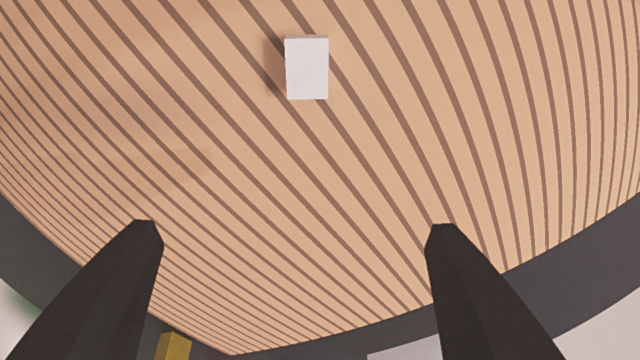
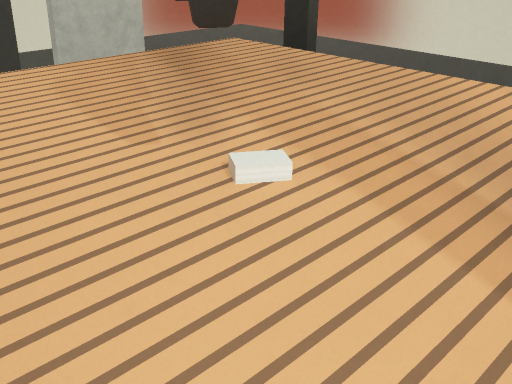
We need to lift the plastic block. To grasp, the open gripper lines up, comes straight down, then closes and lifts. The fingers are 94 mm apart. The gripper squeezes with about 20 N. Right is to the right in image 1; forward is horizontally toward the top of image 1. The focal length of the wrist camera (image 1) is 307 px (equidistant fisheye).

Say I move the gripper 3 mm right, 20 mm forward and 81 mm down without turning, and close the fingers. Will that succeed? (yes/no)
yes

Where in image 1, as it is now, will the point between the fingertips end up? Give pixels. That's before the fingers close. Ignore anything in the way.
(305, 87)

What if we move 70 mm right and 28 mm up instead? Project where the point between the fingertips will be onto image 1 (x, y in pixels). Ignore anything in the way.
(514, 298)

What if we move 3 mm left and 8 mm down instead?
(280, 221)
